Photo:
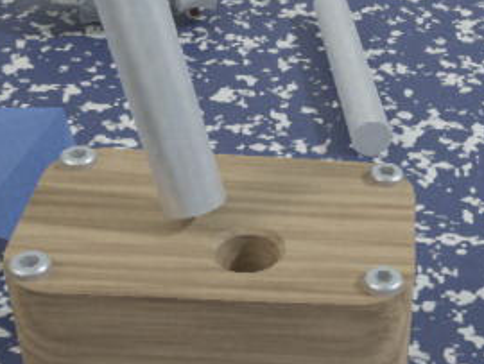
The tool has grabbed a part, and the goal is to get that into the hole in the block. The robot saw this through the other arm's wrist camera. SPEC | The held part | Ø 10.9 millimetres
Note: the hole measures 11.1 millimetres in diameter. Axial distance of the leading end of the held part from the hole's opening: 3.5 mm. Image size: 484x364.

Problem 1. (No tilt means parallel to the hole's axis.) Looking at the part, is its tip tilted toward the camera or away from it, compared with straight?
toward
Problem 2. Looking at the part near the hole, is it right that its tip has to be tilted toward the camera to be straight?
No
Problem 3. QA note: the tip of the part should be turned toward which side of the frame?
Left
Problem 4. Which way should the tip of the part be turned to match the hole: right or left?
Left
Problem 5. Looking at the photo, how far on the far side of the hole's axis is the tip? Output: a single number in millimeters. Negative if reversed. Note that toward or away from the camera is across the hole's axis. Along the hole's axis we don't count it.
9.1
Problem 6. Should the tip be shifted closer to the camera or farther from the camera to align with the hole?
closer
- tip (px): (195, 204)
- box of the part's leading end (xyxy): [164, 190, 226, 218]
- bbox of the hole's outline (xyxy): [214, 229, 279, 268]
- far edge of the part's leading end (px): (196, 192)
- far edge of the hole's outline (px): (245, 229)
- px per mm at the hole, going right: 5.9
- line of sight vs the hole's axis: 52°
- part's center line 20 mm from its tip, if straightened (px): (188, 106)
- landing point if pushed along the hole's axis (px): (196, 220)
